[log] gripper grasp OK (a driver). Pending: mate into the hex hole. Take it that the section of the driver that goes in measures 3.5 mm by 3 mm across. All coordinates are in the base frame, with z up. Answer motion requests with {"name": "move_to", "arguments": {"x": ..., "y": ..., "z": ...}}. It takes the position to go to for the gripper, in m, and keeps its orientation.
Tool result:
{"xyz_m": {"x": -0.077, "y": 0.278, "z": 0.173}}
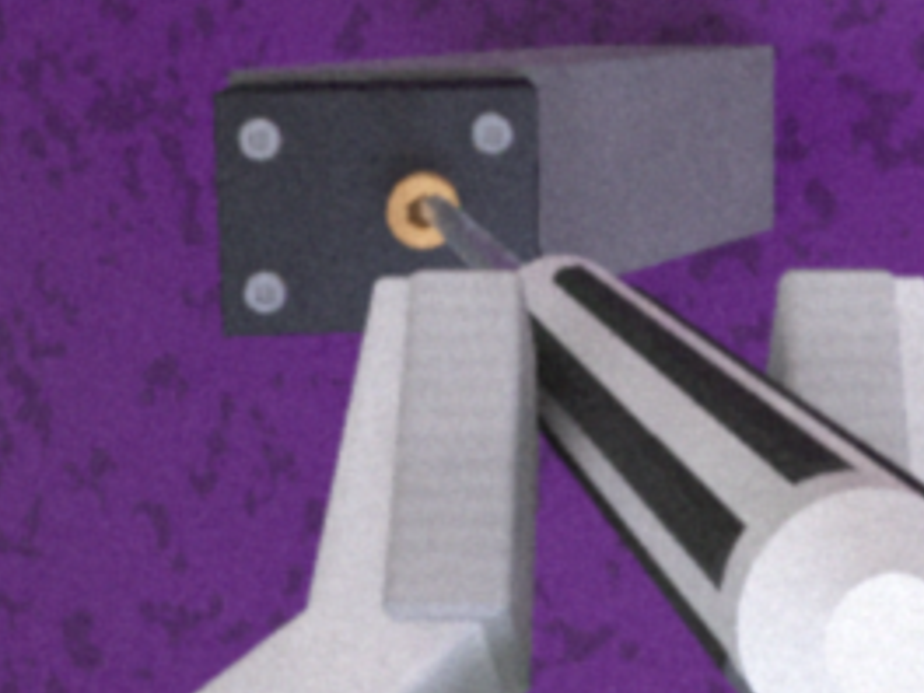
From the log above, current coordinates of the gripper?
{"x": -0.077, "y": 0.278, "z": 0.173}
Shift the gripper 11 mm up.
{"name": "move_to", "arguments": {"x": -0.077, "y": 0.278, "z": 0.184}}
